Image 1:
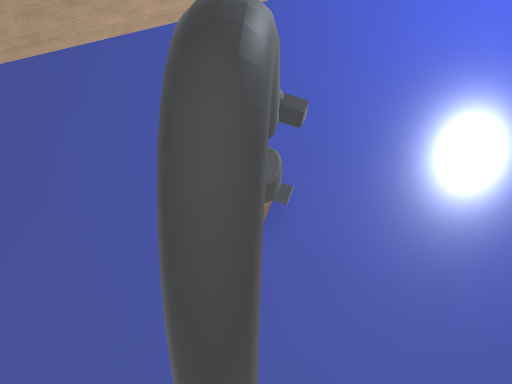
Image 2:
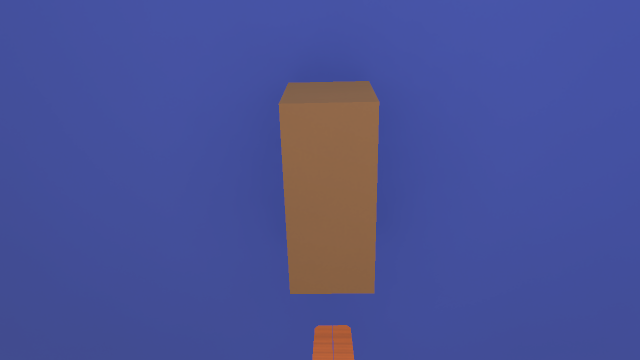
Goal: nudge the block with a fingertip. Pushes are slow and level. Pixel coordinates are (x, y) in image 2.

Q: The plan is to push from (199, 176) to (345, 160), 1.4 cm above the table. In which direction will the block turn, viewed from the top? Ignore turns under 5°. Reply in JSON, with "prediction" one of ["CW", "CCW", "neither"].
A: {"prediction": "CW"}
